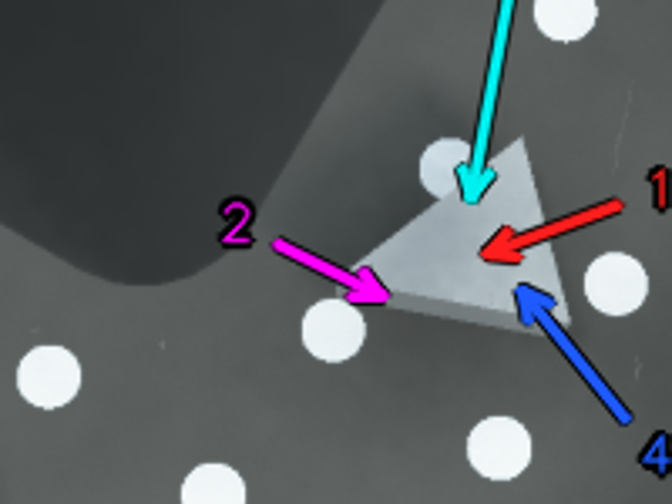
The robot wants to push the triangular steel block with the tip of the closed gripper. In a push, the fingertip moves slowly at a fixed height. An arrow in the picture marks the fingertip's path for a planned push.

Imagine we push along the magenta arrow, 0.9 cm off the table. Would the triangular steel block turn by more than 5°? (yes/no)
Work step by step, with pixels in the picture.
The push goes from (278, 244) to (381, 296).
In the picture, it goes mostly right.
The center of mass is at (472, 256).
The push's line passes below the center of mass.
Pushing right, below the center of mass, turns it counterclockwise.
Answer: yes
